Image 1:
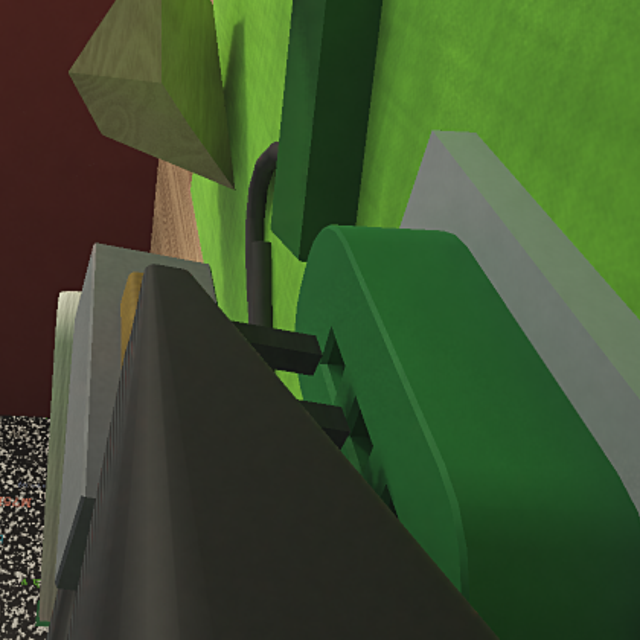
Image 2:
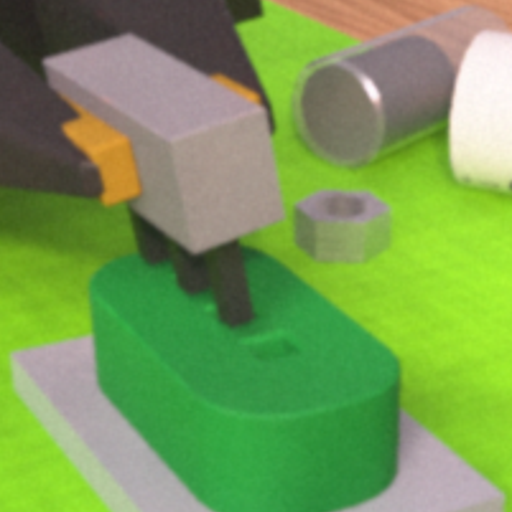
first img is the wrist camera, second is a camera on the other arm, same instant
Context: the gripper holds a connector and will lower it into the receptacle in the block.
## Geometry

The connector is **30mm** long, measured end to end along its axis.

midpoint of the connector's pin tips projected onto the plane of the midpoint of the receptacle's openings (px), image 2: [196, 310]

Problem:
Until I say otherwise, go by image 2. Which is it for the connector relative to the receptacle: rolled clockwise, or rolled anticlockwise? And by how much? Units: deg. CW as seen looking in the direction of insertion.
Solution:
3° anticlockwise

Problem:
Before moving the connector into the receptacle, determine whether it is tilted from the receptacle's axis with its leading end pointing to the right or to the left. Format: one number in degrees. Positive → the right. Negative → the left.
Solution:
8

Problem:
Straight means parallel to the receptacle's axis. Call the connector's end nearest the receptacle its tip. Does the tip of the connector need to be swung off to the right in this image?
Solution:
No.
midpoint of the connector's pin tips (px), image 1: [340, 430]

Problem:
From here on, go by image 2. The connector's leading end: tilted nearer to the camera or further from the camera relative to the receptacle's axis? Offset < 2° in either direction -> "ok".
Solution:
further

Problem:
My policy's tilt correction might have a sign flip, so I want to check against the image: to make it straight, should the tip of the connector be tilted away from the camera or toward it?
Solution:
The tip should be tilted toward the camera.
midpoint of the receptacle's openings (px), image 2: [235, 310]

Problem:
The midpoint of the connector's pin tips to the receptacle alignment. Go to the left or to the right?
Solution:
right
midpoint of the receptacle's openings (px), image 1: [356, 440]
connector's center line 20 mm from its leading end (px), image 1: [168, 401]
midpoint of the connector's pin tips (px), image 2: [195, 286]
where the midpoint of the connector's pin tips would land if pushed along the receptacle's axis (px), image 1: [372, 431]
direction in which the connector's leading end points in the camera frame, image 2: [0.06, 0.81, 0.58]
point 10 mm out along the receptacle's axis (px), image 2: [232, 245]
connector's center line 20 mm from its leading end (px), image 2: [165, 155]
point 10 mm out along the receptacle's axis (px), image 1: [273, 436]
